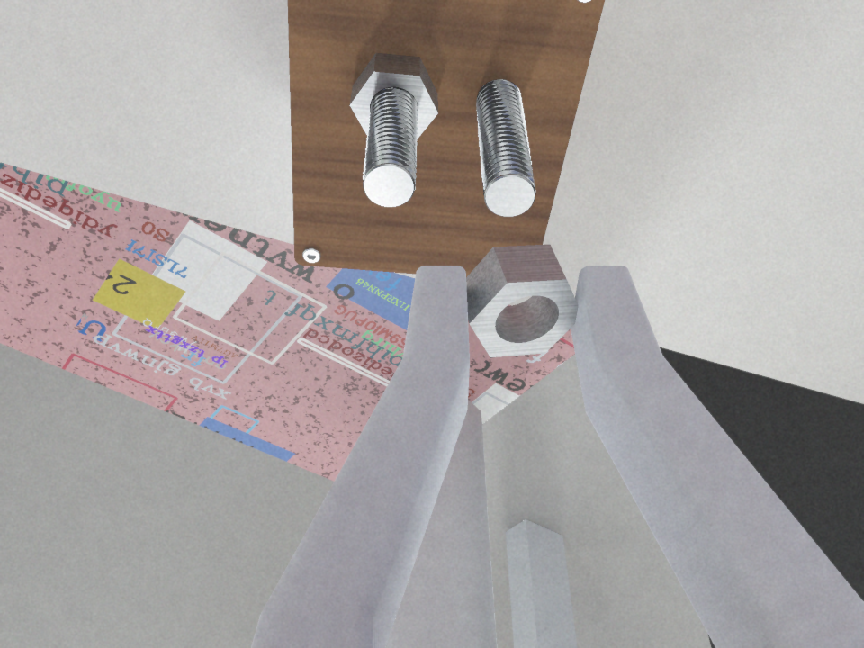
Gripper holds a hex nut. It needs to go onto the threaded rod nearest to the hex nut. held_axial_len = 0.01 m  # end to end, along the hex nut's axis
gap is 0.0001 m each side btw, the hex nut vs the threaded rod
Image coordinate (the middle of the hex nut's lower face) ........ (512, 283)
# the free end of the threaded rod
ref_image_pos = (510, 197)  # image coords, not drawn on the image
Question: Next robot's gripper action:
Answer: Tilt the hex nut's back end 11.0° left and 2.7° toward the camera, pivoting on its leading end. Shift the hex nut 1.5 mm right and 2.2 mm away from the camera. Then push it straight on.

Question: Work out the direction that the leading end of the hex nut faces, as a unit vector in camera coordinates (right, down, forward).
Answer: [-0.20, -0.70, 0.68]

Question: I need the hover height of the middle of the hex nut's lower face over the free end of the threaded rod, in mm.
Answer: 31.0 mm

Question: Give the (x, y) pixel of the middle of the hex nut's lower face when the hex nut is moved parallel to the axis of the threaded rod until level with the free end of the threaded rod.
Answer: (502, 189)

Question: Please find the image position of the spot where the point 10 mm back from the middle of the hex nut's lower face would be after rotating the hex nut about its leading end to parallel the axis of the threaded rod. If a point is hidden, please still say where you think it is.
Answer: (516, 319)
